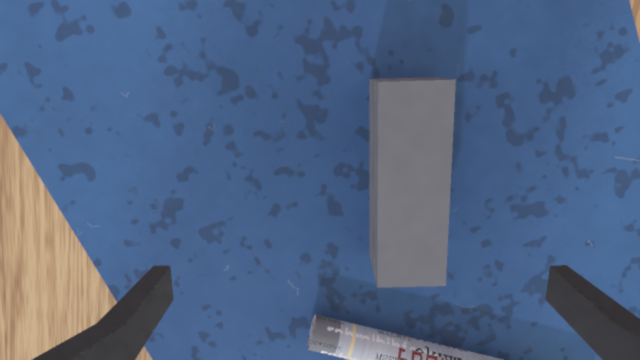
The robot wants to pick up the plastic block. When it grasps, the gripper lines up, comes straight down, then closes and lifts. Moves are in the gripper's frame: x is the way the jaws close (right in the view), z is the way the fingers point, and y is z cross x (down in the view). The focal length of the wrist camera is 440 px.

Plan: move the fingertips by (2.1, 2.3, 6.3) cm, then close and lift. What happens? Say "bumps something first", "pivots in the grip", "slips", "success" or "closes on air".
success

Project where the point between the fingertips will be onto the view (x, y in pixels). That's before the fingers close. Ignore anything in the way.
(395, 260)

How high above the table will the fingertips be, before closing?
1.4 cm
